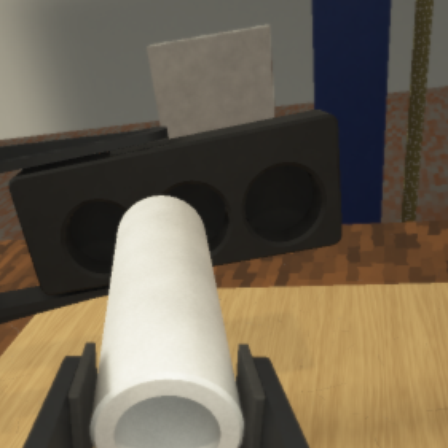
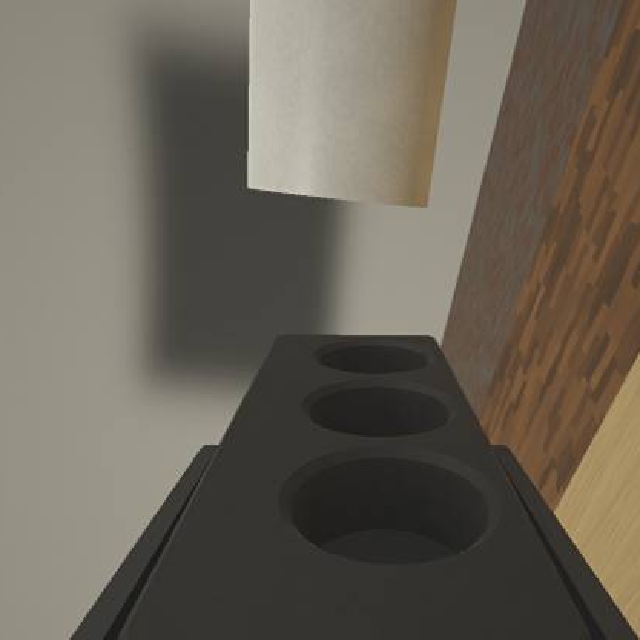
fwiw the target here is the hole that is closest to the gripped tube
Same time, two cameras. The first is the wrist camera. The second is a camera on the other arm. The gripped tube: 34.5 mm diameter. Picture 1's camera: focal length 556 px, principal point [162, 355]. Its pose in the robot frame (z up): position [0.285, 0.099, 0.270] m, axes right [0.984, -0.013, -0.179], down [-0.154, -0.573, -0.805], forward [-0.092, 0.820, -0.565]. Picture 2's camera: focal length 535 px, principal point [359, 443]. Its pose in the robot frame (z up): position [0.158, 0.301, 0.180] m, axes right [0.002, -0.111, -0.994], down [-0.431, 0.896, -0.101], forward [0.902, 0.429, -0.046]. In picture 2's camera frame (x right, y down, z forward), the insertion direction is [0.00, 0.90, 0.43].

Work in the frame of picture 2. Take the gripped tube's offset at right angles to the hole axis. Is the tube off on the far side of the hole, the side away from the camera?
No
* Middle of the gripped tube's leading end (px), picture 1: [161, 239]
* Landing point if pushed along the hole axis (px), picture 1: [162, 208]
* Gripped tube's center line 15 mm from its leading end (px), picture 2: [345, 106]
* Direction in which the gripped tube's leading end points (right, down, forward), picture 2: [-0.10, 0.90, 0.43]
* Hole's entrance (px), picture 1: [191, 223]
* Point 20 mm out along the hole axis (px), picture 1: [192, 235]
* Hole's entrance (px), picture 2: [379, 403]
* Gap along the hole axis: 48 mm
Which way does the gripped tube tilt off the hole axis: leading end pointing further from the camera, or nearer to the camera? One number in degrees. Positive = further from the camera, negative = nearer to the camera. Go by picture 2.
0
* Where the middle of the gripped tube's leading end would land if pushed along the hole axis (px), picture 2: [341, 422]
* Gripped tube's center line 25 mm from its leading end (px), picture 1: [162, 266]
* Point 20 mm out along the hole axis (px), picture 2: [380, 324]
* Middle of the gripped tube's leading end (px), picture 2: [338, 197]
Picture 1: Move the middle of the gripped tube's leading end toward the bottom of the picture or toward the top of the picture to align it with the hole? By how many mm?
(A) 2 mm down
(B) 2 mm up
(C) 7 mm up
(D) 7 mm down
D
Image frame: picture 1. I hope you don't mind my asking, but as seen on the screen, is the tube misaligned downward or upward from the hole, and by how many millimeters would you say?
Upward, 7 mm
